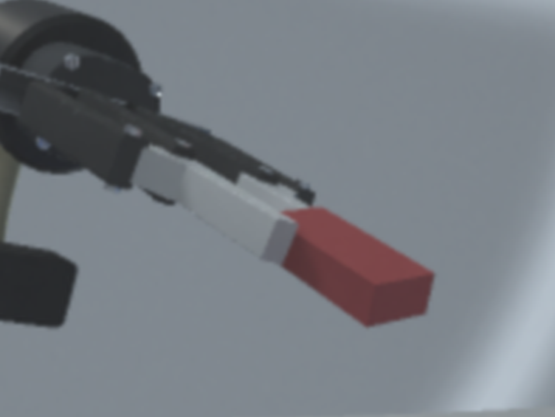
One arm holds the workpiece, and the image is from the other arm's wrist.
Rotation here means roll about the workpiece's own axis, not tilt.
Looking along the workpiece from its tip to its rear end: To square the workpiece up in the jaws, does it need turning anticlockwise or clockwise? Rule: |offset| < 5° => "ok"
Clockwise
